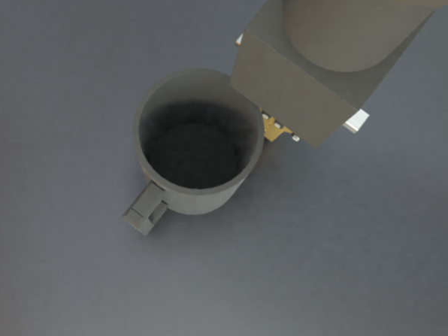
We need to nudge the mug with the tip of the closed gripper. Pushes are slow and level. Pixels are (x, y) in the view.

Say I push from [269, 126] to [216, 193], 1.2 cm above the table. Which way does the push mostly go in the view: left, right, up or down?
down

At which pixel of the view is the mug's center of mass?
[189, 160]

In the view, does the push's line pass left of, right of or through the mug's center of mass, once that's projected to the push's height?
Right of it

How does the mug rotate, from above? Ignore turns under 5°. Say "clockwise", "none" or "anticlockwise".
clockwise
